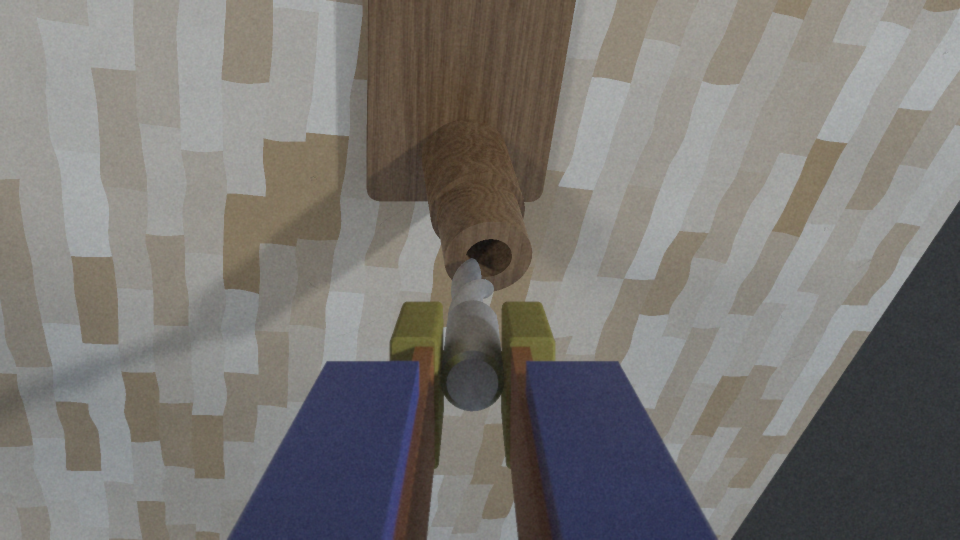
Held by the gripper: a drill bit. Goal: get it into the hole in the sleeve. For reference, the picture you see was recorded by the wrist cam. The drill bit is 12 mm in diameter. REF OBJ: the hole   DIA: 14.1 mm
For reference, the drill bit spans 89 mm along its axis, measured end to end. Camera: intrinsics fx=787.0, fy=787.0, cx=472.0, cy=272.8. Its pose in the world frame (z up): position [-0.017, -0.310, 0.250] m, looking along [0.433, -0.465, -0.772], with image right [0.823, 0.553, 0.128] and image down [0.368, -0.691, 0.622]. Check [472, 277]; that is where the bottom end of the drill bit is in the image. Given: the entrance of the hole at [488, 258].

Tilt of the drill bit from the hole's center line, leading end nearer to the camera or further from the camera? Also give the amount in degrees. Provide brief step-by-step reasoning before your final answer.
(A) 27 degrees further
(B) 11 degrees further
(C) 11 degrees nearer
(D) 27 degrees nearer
If it were straight, the drill bit would be seen about 40° from end-on
It's seen about 13° from end-on
Its tail end leans 40 - 13 = 27° nearer to the camera, so its leading end points further from the camera
Answer: A

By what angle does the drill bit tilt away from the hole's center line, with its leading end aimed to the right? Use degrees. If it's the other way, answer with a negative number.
+2

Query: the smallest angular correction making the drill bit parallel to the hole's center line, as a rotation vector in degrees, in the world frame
[18, 20, 0]

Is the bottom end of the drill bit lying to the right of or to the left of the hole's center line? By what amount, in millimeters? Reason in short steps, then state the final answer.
Leading end at [472, 277], hole at [488, 258]
Gap along the axis ≈ 3.9 mm
Pushed straight in, it lands at [470, 269]
Its miss has a component of 19.7 px to the left
Scale that way ≈ 3.35 px/mm
Offset = 19.7 / 3.35 = 5.9 mm
Answer: Left, 5.9 mm

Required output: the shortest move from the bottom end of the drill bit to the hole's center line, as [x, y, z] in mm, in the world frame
[2.3, 6.1, 0.0]

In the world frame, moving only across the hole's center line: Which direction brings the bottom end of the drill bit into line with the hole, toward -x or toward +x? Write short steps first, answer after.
Move to the right ≈ 5.9 mm, along [0.72, 0.69, 0.00]
Move further from the camera ≈ -2.8 mm, along [0.69, -0.72, 0.00]
x: 5.9 × 0.72 + -2.8 × 0.69 = 2.3 mm
Answer: +x

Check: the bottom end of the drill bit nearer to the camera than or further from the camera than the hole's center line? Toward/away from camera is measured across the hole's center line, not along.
Further

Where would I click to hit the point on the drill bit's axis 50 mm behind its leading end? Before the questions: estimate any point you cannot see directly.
[472, 324]

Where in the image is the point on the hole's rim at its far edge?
[492, 276]

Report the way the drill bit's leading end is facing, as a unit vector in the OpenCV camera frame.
[0.00, -0.21, 0.98]

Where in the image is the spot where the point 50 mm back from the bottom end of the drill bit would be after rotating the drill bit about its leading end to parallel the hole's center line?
[498, 405]
